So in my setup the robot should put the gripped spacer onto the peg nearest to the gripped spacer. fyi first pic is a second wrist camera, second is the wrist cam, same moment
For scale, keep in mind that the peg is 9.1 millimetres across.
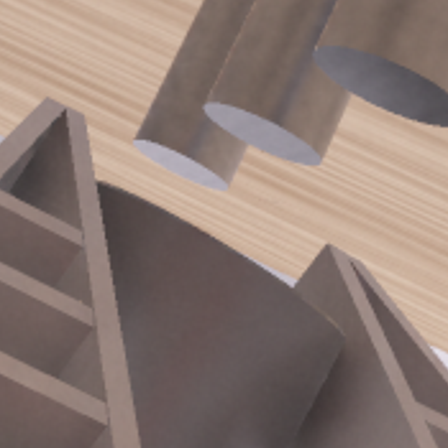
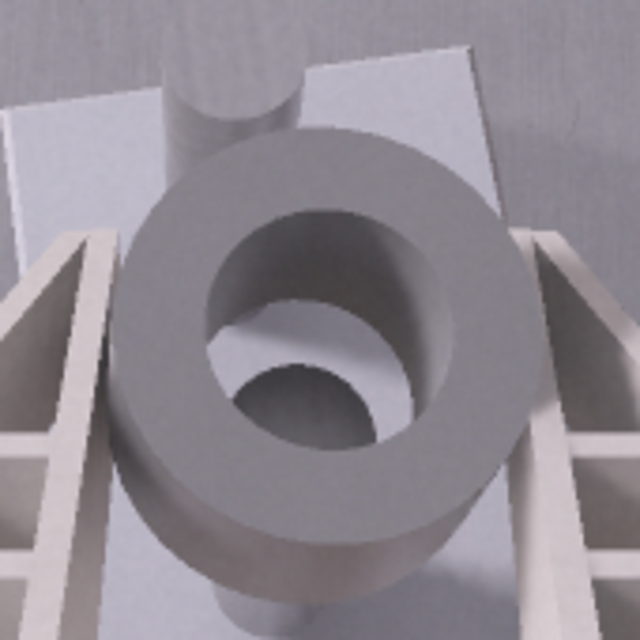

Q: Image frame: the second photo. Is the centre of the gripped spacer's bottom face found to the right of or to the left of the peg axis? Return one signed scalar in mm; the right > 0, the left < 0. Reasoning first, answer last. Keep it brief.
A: Leading end at (301, 407), peg at (297, 441)
Gap along the axis ≈ 9.4 mm
Pushed straight on, it lands at (293, 446)
Its miss has a component of 4.2 px to the left
Scale that way ≈ 17.38 px/mm
Offset = 4.2 / 17.38 = 0.2 mm
Answer: -0.2
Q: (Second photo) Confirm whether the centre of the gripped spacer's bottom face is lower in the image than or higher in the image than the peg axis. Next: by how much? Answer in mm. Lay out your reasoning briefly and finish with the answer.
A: Leading end at (301, 407), peg at (297, 441)
Gap along the axis ≈ 9.4 mm
Pushed straight on, it lands at (293, 446)
Its miss has a component of 5.1 px toward the bottom of the picture
Scale that way ≈ 17.37 px/mm
Offset = 5.1 / 17.37 = 0.3 mm
Answer: Lower, 0.3 mm
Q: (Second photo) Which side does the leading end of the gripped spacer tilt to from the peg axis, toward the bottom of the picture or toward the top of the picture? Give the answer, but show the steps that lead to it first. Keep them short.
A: Leading end at (301, 407)
10 mm back along its center line: (321, 349)
If it were straight, that would be at (310, 359)
The difference has a component of 10.4 px toward the top of the picture
At about 19.85 px/mm, that's 10.4 / 19.85 = 0.5 mm
Its rear end leans asin(0.5 / 10) = 3° that way, so its leading end points toward the bottom of the picture
Answer: Down
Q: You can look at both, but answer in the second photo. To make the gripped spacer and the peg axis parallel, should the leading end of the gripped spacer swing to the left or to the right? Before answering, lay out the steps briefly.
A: Leading end at (301, 407)
10 mm back along its center line: (321, 349)
If it were straight, that would be at (310, 359)
The difference has a component of 11.5 px to the right
At about 20.18 px/mm, that's 11.5 / 20.18 = 0.6 mm
Its rear end leans asin(0.6 / 10) = 3° that way, so its leading end points to the left
Answer: Right
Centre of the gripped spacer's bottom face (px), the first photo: (210, 257)
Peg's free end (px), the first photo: (262, 134)
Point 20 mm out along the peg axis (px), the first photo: (138, 398)
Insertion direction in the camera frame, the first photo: [0.46, -0.83, 0.31]
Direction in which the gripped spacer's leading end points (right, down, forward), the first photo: [0.52, -0.81, 0.27]
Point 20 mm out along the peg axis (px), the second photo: (315, 350)
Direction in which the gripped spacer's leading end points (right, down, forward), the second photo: [-0.11, 0.44, 0.89]
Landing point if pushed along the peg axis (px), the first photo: (266, 136)
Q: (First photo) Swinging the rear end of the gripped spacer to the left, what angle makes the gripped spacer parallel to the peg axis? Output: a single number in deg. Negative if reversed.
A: -4
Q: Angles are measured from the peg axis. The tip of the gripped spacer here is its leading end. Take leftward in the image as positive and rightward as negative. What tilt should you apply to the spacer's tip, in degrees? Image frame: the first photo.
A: 4°
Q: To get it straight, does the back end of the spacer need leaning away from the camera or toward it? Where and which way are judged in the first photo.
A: Toward the camera
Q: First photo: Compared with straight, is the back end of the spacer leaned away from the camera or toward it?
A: Away from the camera
